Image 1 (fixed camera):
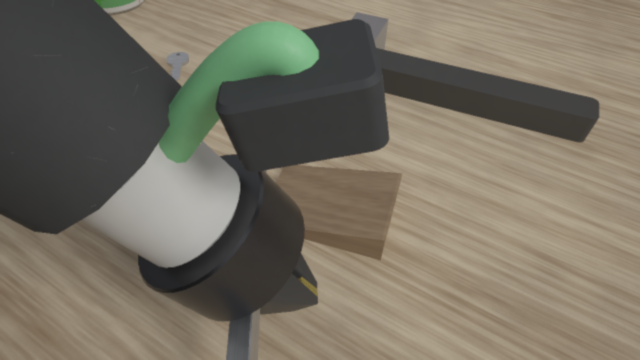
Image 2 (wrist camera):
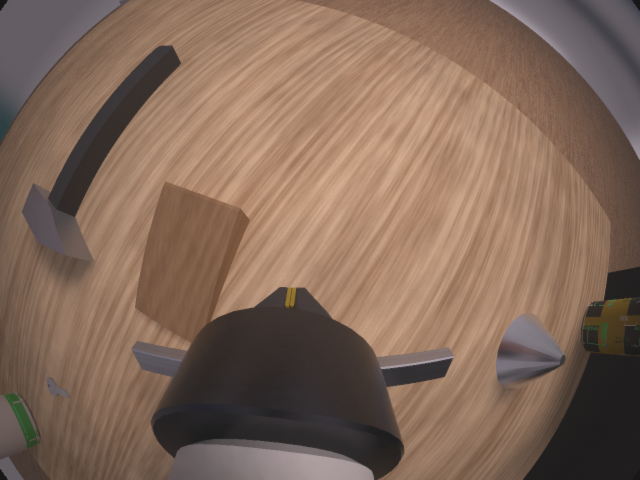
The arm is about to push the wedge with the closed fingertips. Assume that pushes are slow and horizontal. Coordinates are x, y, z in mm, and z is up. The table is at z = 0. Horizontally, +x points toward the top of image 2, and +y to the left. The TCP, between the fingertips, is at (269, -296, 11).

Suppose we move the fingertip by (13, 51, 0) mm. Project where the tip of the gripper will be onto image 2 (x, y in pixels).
(201, 272)

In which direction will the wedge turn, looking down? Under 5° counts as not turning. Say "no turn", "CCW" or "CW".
CW

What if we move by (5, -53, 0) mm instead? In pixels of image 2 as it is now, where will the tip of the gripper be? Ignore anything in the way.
(394, 289)

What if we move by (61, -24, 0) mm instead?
(338, 188)
